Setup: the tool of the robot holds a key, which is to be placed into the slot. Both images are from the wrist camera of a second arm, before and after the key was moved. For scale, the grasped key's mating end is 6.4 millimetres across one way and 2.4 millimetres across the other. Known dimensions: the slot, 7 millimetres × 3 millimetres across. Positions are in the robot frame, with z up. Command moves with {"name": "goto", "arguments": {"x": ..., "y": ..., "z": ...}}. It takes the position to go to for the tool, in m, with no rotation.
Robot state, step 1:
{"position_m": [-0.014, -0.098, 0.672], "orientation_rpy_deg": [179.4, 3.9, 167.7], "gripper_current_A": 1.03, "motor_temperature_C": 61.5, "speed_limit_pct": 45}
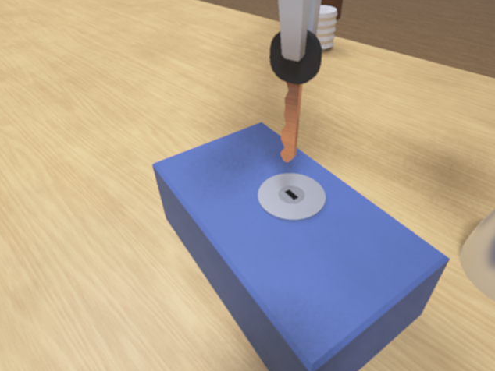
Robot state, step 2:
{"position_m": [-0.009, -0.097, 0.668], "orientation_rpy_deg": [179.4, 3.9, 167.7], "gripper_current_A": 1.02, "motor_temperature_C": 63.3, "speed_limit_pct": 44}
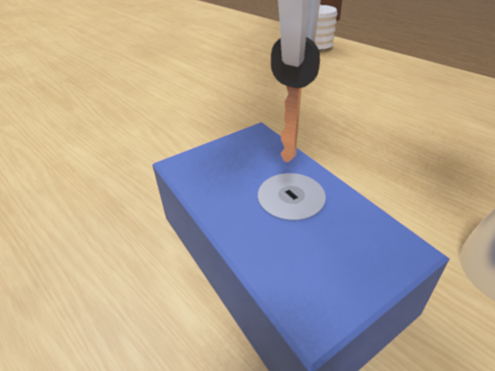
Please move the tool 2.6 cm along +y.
{"name": "goto", "arguments": {"x": -0.009, "y": -0.071, "z": 0.668}}
